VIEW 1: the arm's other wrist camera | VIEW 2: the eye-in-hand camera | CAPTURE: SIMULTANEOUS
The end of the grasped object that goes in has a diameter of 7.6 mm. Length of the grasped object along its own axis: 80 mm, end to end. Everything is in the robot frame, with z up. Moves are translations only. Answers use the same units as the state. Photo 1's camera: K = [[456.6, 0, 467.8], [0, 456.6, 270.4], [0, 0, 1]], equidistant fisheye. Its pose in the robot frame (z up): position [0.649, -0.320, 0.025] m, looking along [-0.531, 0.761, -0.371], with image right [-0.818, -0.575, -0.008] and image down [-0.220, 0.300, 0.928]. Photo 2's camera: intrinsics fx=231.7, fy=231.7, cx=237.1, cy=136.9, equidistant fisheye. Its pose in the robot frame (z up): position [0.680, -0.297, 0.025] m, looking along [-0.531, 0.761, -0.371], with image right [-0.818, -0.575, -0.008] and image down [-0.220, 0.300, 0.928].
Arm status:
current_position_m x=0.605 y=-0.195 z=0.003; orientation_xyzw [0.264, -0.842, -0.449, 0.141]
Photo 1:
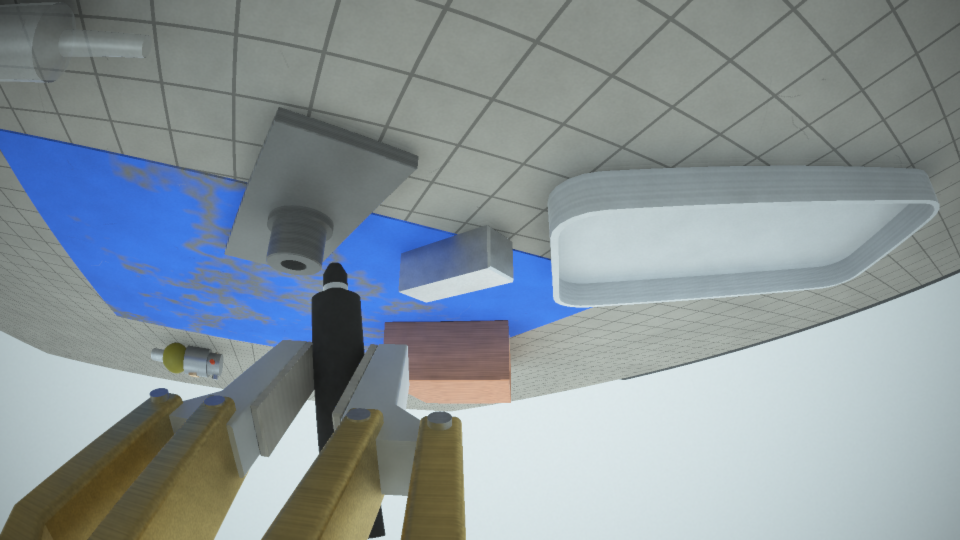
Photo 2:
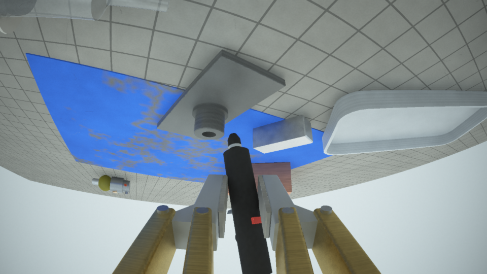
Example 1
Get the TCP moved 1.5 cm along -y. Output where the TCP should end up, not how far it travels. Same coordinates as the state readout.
x=0.605 y=-0.210 z=0.003
